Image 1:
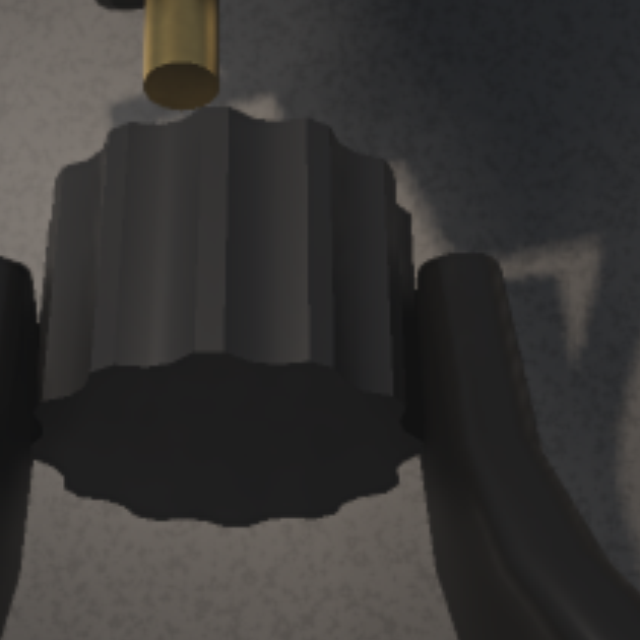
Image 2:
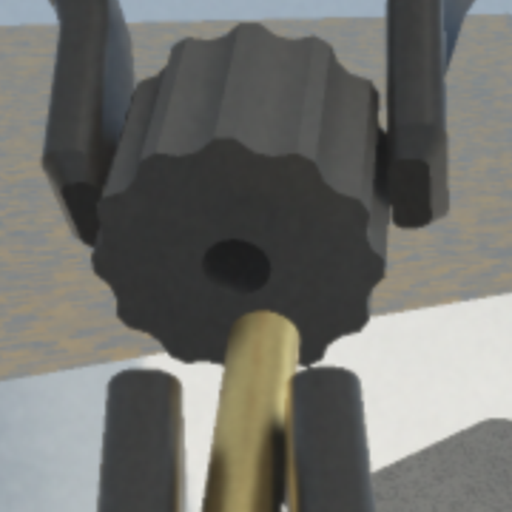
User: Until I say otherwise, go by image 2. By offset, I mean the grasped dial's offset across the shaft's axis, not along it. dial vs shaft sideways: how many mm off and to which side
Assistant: 3 mm, left
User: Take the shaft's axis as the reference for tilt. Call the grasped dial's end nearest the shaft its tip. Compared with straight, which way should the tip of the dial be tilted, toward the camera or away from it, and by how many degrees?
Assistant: Toward the camera, 3°
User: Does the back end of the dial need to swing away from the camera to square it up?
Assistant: Yes
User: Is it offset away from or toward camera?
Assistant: Away
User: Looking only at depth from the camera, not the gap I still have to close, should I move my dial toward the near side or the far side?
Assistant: Toward the near side.
